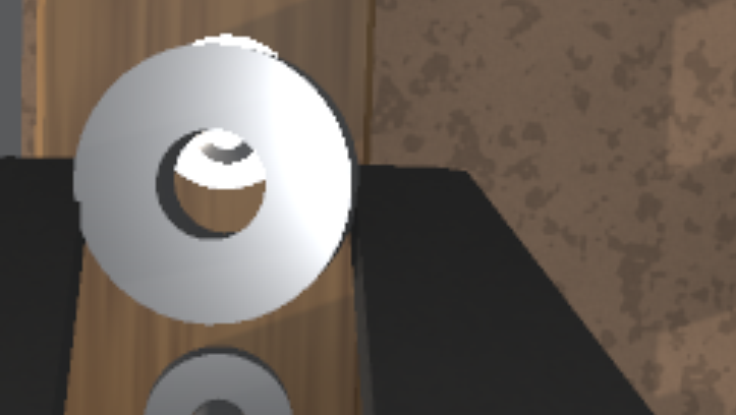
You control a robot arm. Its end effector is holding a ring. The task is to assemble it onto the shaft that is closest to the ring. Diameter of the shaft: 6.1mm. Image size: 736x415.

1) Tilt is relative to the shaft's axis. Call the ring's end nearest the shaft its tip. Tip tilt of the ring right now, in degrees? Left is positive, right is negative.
-9°
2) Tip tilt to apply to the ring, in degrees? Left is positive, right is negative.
+9°
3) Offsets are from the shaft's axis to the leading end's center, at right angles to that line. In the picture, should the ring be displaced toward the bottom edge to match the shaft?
No
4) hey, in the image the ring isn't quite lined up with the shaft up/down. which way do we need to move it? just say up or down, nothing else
up
